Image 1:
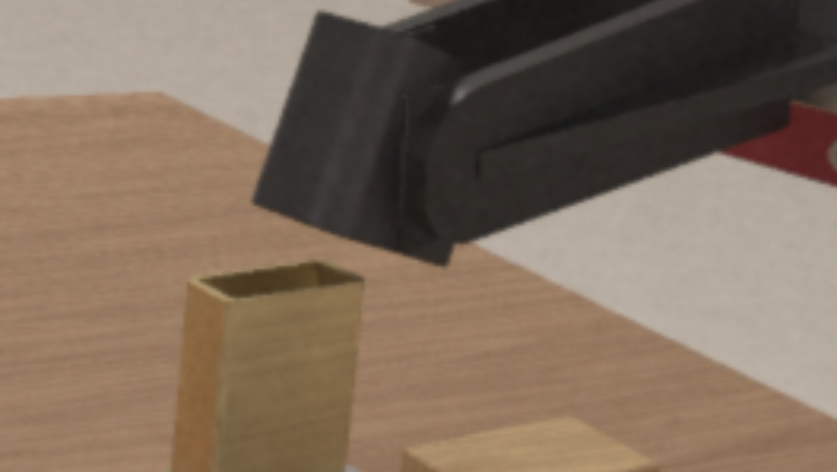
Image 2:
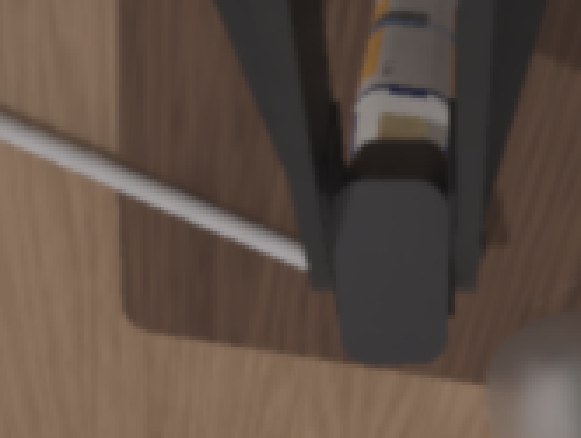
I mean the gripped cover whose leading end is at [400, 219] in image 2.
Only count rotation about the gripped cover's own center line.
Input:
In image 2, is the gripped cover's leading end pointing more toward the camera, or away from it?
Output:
Away

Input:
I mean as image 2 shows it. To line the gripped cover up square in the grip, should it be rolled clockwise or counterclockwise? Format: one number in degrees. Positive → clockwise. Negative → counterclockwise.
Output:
0

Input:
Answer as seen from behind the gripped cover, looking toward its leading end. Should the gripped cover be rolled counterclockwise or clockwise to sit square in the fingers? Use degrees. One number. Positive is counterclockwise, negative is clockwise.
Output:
0
